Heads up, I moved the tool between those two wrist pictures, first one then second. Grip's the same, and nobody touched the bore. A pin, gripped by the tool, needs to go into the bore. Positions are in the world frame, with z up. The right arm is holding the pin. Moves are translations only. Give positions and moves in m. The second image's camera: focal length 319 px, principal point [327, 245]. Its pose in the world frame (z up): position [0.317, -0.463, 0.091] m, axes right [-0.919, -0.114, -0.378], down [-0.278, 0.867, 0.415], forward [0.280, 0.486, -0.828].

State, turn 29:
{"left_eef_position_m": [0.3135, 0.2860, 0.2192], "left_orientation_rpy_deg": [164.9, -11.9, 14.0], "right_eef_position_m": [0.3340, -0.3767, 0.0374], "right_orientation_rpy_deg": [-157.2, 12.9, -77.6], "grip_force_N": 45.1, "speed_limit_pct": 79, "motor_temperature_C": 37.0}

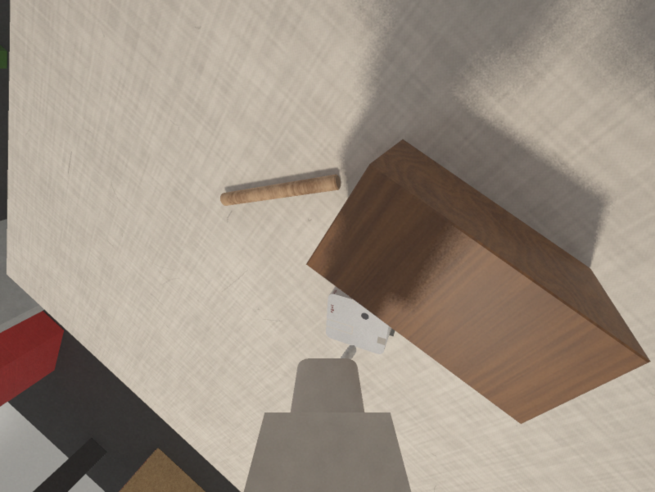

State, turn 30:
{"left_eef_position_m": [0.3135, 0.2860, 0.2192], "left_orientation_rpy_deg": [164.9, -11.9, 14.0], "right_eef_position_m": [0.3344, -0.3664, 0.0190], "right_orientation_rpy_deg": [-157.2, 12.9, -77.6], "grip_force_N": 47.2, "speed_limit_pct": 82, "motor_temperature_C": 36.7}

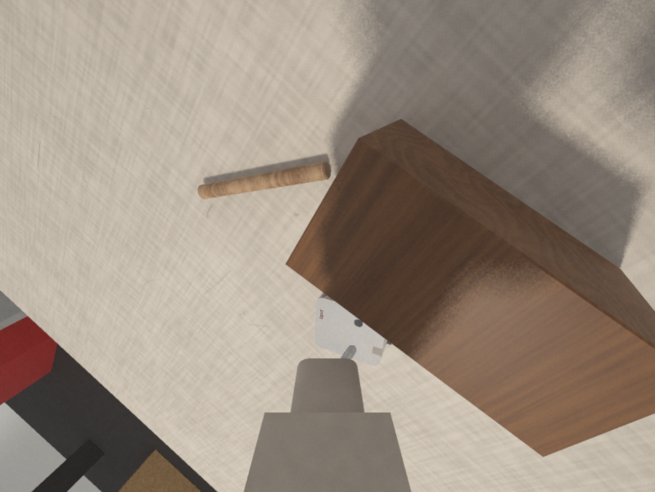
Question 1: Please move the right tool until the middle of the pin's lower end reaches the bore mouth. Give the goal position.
[0.3370, -0.3670, 0.0049]
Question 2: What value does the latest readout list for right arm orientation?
[-157.2, 12.9, -77.6]
